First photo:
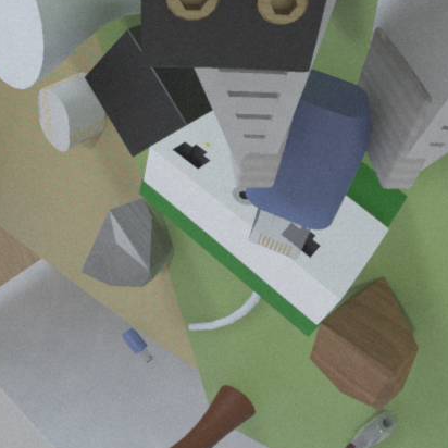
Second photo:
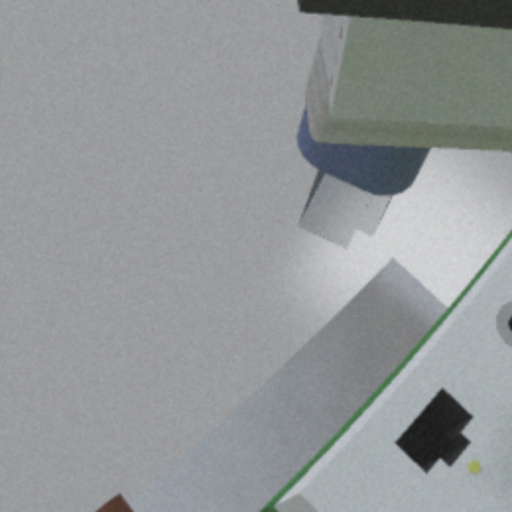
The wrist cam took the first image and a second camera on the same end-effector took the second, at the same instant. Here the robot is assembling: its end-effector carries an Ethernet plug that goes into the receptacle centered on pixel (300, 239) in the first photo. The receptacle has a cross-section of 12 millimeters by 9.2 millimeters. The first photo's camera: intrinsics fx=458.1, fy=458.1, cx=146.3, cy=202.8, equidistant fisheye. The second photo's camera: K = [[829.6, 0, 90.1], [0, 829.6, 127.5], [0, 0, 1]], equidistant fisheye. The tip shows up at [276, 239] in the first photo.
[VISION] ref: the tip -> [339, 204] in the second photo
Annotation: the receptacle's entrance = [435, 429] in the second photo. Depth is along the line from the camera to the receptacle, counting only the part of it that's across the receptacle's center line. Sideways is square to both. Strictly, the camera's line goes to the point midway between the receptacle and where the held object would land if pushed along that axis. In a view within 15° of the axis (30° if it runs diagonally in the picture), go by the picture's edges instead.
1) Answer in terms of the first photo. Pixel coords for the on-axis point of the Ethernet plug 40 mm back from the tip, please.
[326, 95]

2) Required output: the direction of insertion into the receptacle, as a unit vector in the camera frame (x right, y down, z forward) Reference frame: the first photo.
[-0.13, 0.64, 0.75]

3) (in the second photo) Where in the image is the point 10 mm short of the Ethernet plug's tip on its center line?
[359, 154]

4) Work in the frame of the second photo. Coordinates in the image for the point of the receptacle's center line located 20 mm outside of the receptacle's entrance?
[493, 395]

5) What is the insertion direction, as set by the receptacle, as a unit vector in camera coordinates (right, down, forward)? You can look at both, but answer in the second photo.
[-0.01, 0.53, 0.85]

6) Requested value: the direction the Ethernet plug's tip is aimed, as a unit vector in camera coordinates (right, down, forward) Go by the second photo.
[0.00, 0.64, 0.77]

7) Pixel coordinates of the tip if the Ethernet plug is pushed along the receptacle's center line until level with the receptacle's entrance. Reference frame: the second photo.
[290, 286]

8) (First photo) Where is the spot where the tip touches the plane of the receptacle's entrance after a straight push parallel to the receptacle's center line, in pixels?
[241, 299]

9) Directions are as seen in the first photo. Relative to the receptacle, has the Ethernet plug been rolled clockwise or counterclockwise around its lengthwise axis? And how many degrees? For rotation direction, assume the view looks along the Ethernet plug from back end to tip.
counterclockwise, 17 deg

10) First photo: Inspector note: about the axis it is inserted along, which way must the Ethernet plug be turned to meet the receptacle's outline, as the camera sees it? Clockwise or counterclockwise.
clockwise

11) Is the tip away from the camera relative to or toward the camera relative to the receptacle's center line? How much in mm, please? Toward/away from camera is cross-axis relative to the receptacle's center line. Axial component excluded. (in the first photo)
toward, 30.8 mm

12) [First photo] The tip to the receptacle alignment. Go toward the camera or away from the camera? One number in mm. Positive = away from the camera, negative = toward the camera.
30.8

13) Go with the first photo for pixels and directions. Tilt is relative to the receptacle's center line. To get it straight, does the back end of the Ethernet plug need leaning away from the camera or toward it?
Away from the camera

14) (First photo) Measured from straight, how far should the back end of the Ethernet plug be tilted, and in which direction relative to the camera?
5°, away from the camera

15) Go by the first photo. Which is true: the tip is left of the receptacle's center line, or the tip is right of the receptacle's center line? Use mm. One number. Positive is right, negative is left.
-5.5

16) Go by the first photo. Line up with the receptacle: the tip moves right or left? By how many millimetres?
right, 5.5 mm

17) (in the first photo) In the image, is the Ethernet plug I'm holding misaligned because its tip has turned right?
Yes

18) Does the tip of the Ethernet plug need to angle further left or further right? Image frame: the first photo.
Further left

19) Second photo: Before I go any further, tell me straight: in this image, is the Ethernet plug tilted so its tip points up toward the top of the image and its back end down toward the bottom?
No
